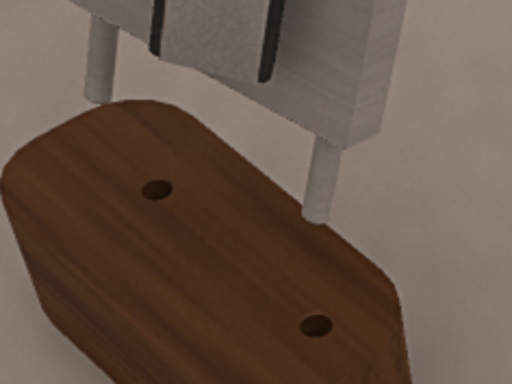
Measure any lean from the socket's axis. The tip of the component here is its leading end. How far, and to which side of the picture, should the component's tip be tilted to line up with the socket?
19.2° to the right

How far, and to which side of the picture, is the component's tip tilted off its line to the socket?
19.2° to the left

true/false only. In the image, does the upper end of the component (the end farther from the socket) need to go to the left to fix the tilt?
true

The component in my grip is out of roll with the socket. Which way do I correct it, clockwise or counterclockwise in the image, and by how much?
Clockwise, by 16.4°.

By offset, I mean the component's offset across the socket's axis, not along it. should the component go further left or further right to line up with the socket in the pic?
further right

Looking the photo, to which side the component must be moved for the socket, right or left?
Right

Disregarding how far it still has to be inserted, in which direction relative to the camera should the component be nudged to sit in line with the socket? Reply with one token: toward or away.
toward

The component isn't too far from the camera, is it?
Yes, it is.

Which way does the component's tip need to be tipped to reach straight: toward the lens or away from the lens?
Away from the lens, by 9.5°.

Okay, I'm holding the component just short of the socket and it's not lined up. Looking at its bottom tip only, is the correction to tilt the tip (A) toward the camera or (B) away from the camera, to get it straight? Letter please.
B

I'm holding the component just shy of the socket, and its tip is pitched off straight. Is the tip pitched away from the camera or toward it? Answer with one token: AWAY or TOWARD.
TOWARD
